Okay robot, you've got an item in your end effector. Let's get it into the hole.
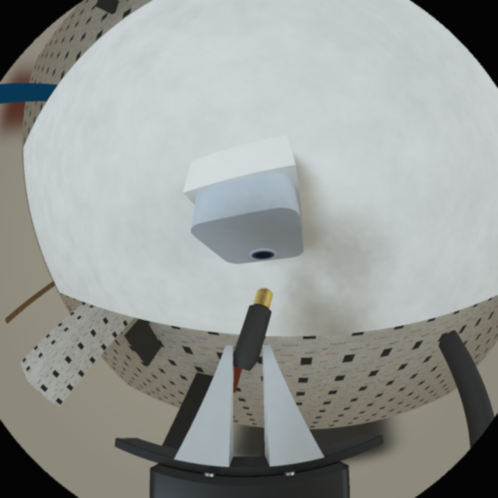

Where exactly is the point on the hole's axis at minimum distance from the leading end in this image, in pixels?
[264, 291]

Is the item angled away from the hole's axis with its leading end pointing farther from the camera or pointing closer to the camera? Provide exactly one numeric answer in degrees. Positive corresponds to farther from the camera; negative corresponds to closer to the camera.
14.4

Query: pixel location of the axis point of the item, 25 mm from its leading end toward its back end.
[255, 325]

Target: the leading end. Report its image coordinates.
[265, 290]

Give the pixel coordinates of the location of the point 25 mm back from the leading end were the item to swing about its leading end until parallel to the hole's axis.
[266, 327]

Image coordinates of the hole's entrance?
[263, 255]

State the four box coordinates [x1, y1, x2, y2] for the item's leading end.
[260, 287, 271, 293]

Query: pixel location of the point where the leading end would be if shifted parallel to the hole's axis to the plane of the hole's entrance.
[264, 254]

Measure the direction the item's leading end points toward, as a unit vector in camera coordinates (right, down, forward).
[0.29, -0.78, 0.56]

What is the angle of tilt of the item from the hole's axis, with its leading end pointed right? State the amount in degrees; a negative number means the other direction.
16.2

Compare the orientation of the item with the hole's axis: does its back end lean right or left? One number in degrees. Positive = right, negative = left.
-16.2
